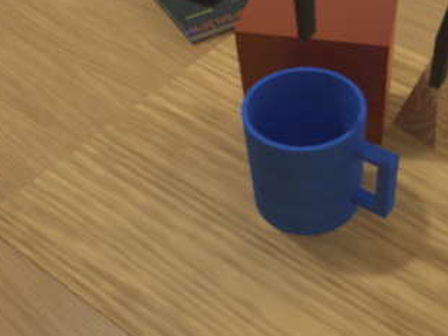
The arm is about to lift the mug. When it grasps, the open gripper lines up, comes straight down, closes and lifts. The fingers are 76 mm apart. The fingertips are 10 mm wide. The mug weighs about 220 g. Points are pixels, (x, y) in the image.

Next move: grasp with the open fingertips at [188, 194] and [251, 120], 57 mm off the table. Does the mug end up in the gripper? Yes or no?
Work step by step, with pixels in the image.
Way in: a finger hits the mug at [256, 86].
Answer: No
